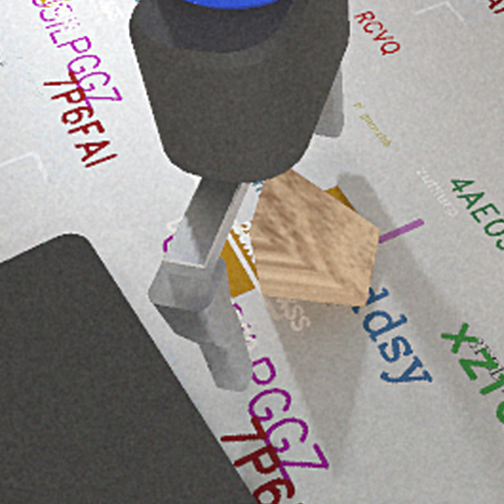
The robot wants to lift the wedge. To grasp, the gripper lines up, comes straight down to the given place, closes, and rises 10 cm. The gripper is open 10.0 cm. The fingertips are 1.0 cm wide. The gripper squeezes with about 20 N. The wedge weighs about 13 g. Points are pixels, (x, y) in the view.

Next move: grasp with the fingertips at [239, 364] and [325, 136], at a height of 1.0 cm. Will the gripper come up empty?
No
